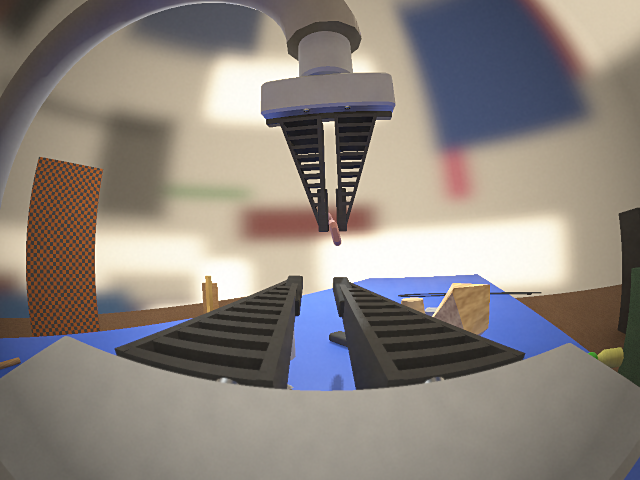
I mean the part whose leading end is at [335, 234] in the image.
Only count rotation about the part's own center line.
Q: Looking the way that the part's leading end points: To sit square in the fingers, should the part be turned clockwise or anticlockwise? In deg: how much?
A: anticlockwise, 12 deg

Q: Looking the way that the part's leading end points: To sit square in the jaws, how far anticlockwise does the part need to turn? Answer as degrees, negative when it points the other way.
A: 12

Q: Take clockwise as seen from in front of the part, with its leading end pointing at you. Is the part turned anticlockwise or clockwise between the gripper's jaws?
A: anticlockwise
